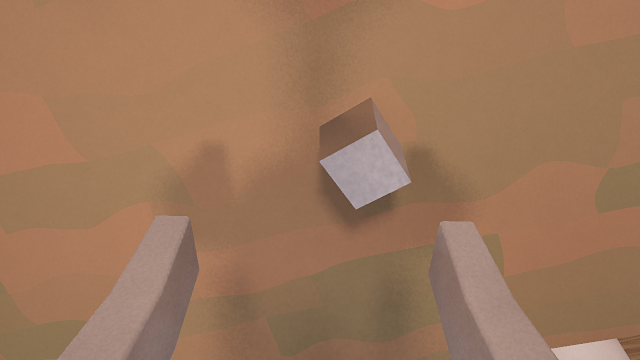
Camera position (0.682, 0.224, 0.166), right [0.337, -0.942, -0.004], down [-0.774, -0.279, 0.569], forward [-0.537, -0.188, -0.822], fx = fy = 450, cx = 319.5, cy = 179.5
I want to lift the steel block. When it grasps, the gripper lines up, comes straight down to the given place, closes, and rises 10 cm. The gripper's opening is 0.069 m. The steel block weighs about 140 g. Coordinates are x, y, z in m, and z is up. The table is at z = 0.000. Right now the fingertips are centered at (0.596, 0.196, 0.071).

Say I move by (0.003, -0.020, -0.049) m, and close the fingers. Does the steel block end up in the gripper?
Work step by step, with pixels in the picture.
Open fingertips: (279, 165) and (459, 169)
Their height above the table: 0.022 m
Way in: clear.
The fingers overlap it by 0.005 m from their tips.
Width at the pads: 0.034 m
Once gripped, the pads press on it head-on.
Weight: about 140 g
Center of mass: (363, 153), 0.001 m horizontally from the middle of where it's gripped
The pads can hold that.
Answer: Yes.

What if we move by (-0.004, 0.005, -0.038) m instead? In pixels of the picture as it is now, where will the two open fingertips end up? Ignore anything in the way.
(204, 177) and (394, 181)

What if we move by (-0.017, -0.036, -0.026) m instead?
(298, 253) and (484, 256)

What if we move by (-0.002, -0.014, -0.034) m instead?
(253, 194) and (445, 198)

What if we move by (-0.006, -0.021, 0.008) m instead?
(258, 295) and (495, 300)
